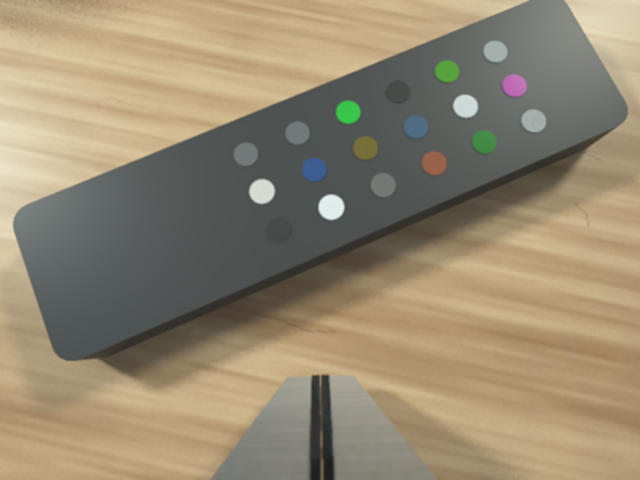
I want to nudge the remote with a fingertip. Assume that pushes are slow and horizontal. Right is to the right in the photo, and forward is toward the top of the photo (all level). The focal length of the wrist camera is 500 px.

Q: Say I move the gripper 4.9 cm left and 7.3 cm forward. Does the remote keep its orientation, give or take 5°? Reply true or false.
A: false
